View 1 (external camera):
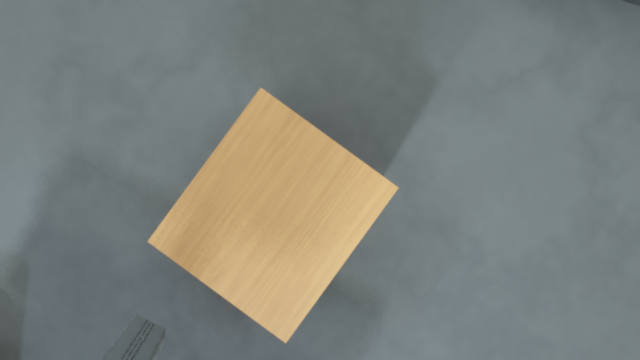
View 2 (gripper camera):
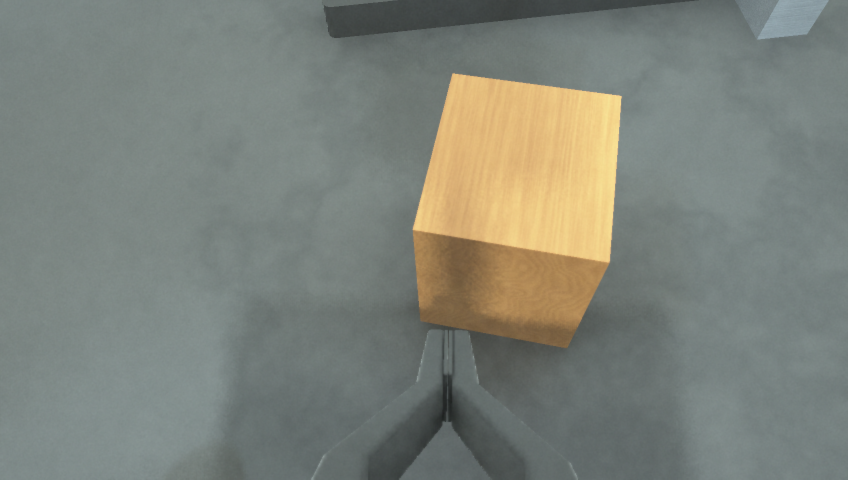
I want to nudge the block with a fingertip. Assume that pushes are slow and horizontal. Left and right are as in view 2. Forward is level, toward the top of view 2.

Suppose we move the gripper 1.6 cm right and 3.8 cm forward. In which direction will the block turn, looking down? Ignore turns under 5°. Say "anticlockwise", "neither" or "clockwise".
neither

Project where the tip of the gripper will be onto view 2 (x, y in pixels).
(497, 233)

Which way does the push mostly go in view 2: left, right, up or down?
up

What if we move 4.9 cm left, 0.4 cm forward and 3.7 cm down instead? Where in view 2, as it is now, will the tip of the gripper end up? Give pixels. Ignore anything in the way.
(302, 381)

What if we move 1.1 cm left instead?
(410, 352)

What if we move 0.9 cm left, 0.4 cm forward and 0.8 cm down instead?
(415, 347)

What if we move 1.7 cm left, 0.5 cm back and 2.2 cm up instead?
(378, 341)
